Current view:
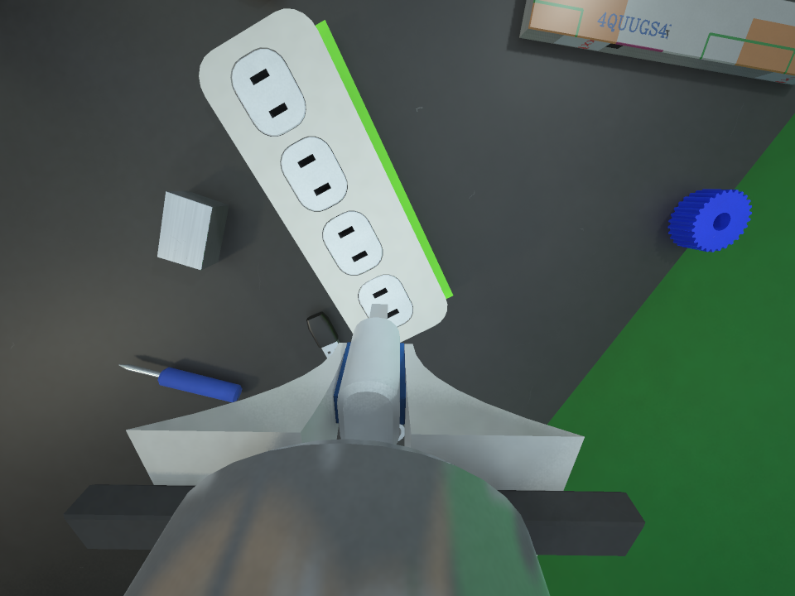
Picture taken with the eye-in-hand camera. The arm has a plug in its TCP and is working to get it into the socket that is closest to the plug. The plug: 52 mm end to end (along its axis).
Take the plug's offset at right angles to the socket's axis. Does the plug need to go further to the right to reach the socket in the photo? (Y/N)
Y
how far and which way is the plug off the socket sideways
3.3 mm left
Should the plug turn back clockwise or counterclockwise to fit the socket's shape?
counterclockwise
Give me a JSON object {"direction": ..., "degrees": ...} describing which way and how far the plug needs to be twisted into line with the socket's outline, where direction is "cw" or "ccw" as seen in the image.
{"direction": "ccw", "degrees": 27}
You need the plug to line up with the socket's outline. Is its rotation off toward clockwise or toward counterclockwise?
It's off toward clockwise.
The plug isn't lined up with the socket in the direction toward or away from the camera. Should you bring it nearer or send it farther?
Farther
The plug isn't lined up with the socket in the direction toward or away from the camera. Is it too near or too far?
Too near
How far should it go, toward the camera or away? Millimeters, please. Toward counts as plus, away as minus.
-6.2 mm
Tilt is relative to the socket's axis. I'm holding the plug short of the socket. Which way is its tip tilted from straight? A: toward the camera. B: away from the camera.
A
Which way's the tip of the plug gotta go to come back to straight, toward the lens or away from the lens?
Away
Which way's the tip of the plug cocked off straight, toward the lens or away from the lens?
Toward
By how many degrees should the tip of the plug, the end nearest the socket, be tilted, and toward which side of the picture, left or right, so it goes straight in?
5° to the left
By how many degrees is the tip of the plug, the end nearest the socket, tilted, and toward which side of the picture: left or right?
5° to the right
